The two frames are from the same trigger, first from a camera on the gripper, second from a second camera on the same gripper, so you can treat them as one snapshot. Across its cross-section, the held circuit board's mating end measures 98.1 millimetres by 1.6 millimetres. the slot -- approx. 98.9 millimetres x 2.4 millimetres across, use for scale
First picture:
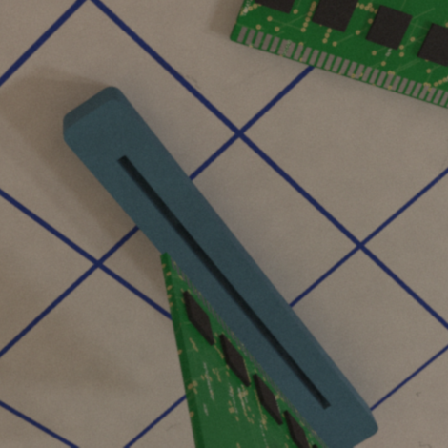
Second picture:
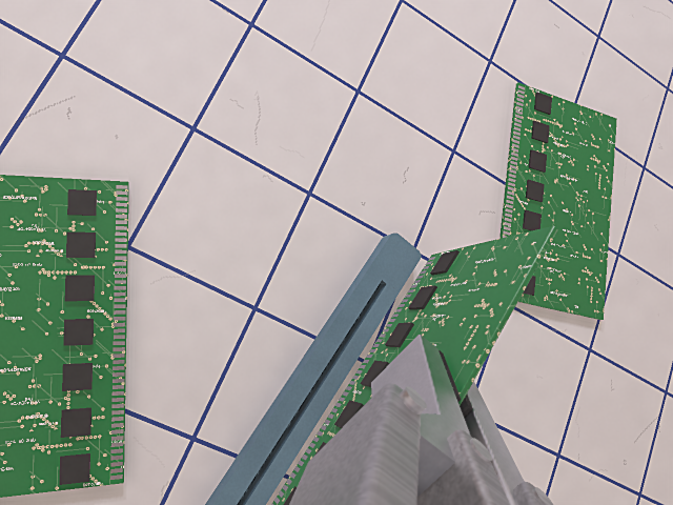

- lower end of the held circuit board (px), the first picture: (276, 390)
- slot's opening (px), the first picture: (235, 296)
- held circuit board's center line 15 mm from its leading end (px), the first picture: (291, 438)
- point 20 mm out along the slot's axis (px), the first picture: (251, 346)
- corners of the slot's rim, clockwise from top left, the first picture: (120, 166), (129, 160), (328, 401), (321, 406)
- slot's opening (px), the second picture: (311, 394)
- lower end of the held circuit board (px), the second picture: (356, 375)
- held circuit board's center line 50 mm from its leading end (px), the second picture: (442, 391)
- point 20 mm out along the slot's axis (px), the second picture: (330, 401)
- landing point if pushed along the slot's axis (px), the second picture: (329, 369)
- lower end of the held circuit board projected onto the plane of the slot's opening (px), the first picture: (254, 324)
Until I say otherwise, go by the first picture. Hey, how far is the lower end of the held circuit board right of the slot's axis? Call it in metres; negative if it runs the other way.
0.0025
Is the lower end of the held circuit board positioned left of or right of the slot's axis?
right
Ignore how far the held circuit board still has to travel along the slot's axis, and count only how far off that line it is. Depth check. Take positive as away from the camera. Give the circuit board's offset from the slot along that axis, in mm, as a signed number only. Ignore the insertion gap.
+10.4
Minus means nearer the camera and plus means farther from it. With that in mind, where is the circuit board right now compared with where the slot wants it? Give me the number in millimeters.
+10.4 mm
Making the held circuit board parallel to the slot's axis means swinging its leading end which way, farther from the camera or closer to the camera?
farther
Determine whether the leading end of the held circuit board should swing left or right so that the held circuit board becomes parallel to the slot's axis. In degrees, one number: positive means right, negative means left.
-1
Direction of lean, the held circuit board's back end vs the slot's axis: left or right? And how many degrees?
left, 1°
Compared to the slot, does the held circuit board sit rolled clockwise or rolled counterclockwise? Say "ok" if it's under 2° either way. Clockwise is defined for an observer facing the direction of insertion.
ok
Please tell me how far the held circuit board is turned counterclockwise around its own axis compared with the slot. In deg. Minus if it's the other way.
-1
